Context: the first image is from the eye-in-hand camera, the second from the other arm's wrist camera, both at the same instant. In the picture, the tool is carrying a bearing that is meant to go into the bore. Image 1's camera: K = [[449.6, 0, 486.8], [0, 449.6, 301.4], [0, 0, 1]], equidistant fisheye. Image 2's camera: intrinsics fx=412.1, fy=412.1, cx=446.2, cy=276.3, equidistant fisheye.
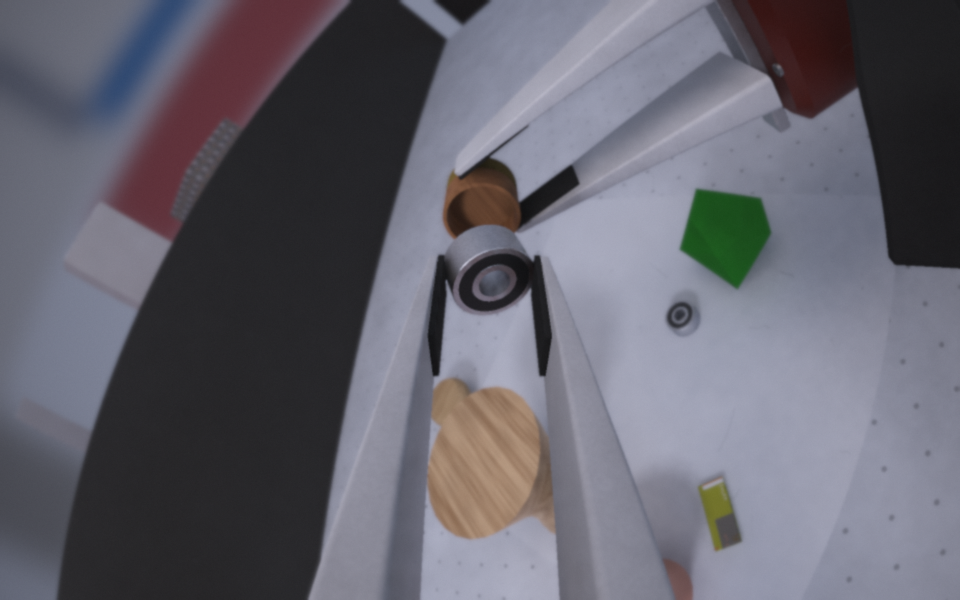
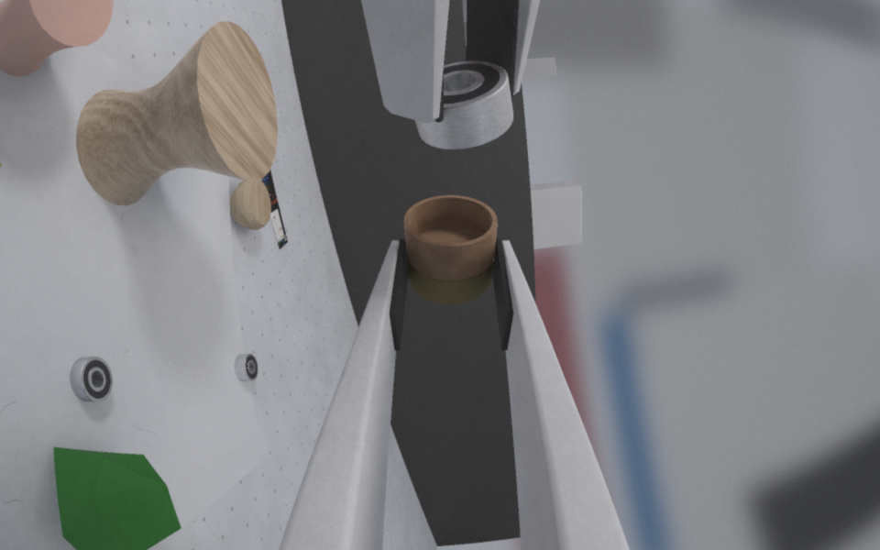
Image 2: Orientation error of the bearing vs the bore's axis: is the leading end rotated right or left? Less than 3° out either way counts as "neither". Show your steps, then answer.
Leading end at [465, 120]
10 mm back along its center line: [457, 87]
If it were straight, that would be at [466, 83]
The difference has a component of 8.5 px left
At about 4.11 px/mm, that's 8.5 / 4.11 = 2.1 mm
Its rear end leans asin(2.1 / 10) = 12° that way, so its leading end points right
=> Right

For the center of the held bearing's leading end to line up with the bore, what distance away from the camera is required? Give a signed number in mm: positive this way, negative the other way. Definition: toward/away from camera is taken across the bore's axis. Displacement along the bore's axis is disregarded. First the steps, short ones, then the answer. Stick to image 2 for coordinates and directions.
Image 2: leading end at [465, 120], bore at [450, 218]
Image 1: leading end at [482, 259], bore at [481, 217]
Let g be the gap along the axis, d the offset away from image 2's camera, and s the offset to the right in image 2
s ≈ 3.7 mm
In image 2 it looks 25.4 mm out along the axis: 0.84 g + 0.54 d - 0.01 s = 25.4
In image 1 it looks 0.6 mm across the axis (right is positive): -0.75 d - 0.66 s = 0.6
Solving: g = 32.9 mm, d = -4.1 mm
=> 4.1

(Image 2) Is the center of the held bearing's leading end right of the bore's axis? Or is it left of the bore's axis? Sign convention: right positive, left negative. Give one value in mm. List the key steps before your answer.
Leading end at [465, 120], bore at [450, 218]
Gap along the axis ≈ 32.9 mm
Pushed straight in, it lands at [462, 225]
Its miss has a component of 12.2 px right
Scale that way ≈ 3.32 px/mm
Offset = 12.2 / 3.32 = 3.7 mm
=> 3.7

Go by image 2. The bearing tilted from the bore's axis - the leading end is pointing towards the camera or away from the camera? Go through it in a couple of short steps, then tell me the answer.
If it were straight, the bearing would be seen about 71° from end-on
It's seen about 58° from end-on
Its rear end leans 71 - 58 = 13° towards the camera, so its leading end points away from the camera
=> Away
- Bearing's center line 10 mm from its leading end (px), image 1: [493, 280]
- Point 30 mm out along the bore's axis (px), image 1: [480, 268]
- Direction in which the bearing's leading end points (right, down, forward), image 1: [-0.30, -0.66, 0.69]
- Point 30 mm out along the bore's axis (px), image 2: [451, 125]
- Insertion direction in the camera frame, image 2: [0.00, 0.75, 0.66]
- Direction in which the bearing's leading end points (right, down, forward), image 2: [0.21, 0.58, 0.78]
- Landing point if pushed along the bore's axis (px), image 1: [483, 204]
